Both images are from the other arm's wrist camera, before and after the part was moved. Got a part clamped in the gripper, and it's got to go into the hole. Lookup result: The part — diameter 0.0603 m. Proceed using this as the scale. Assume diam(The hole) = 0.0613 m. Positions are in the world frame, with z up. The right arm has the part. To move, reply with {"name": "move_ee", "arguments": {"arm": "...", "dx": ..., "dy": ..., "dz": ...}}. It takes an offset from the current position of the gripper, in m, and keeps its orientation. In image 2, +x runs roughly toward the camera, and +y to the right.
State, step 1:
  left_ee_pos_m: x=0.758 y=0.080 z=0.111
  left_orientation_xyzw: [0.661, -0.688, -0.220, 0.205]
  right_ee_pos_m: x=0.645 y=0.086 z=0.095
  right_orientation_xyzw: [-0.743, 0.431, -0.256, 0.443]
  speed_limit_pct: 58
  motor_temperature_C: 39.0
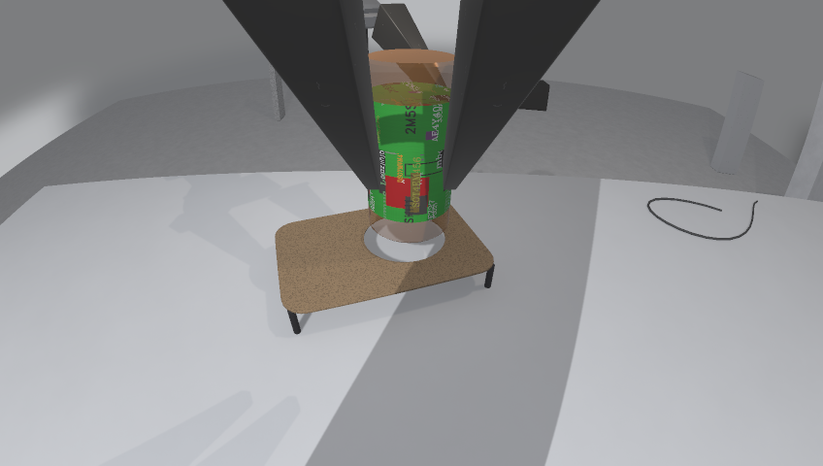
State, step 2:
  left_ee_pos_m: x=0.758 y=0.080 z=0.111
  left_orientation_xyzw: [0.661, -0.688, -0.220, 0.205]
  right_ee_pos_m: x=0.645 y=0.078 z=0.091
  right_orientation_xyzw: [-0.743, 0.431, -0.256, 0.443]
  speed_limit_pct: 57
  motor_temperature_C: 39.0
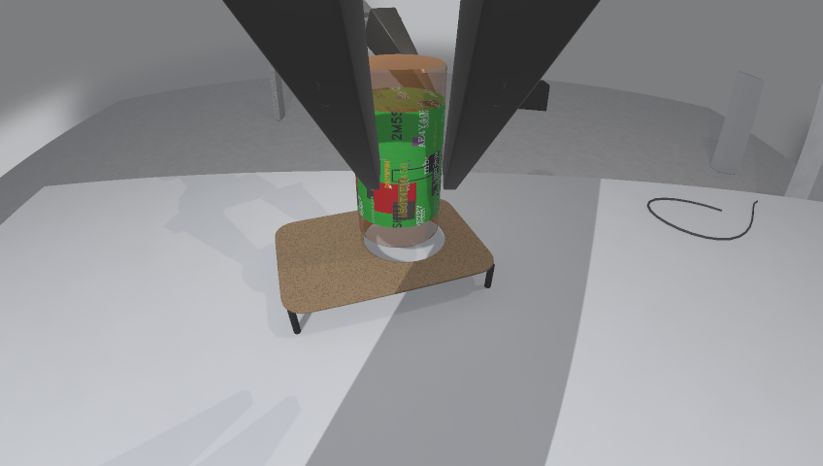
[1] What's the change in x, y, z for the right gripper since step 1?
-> x=0.000 y=-0.008 z=-0.004
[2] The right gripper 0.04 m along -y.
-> {"name": "move_ee", "arguments": {"arm": "right", "dx": 0.000, "dy": -0.040, "dz": 0.000}}
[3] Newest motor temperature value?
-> 39.0 C
